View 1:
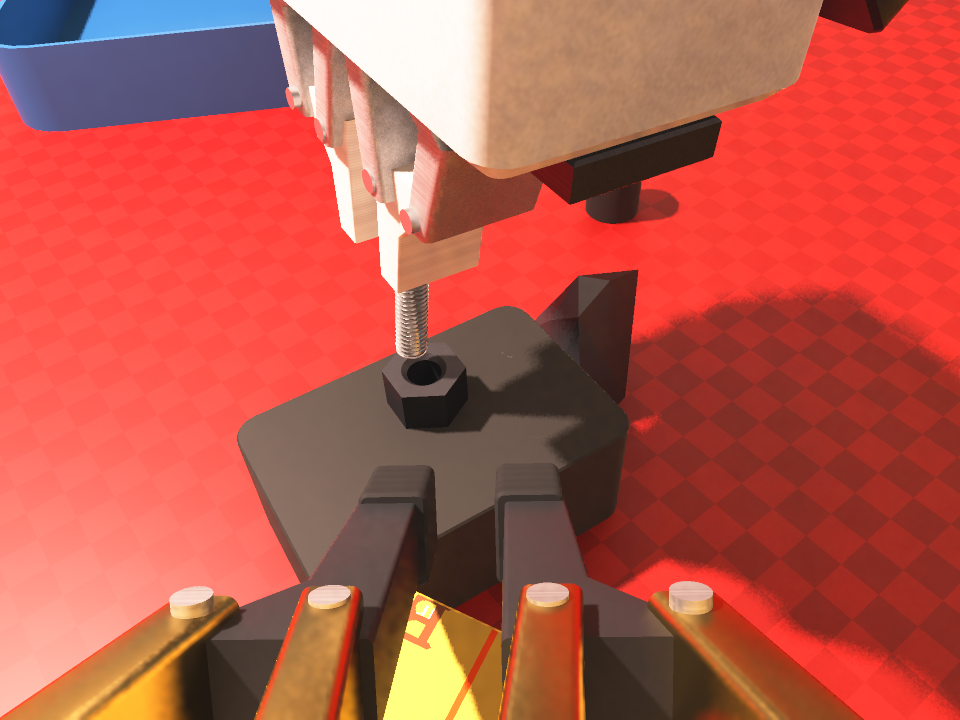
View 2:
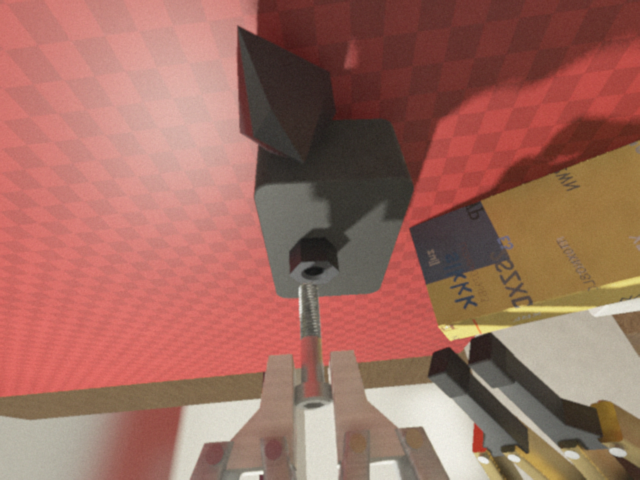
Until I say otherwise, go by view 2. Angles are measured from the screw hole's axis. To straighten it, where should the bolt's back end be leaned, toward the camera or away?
It should be leaned away from the camera.
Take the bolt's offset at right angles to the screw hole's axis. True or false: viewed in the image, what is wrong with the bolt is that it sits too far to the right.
False
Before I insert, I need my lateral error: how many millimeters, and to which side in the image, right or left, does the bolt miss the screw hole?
2.8 mm, left
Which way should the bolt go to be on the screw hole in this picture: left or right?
right
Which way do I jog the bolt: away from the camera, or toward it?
toward
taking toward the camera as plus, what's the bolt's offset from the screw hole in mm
-1.4 mm
